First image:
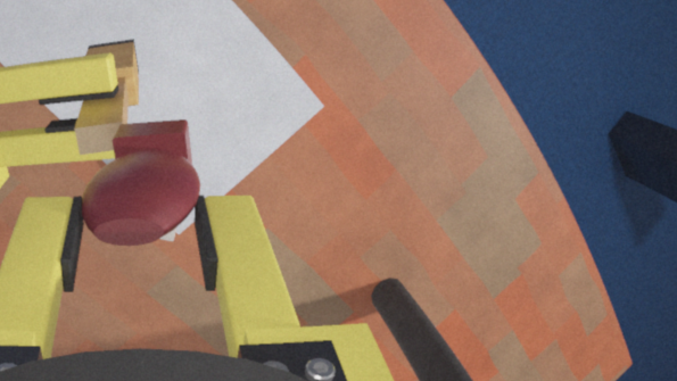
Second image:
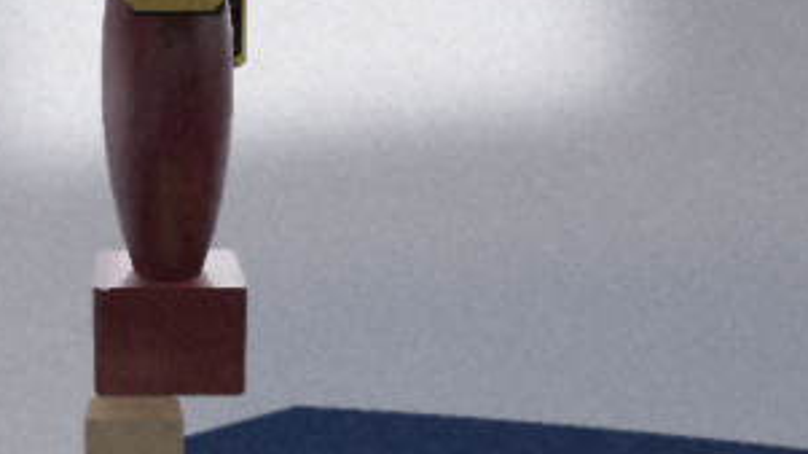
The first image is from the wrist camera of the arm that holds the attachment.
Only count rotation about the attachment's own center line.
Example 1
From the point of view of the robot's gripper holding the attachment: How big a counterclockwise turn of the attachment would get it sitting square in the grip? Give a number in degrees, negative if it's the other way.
-7
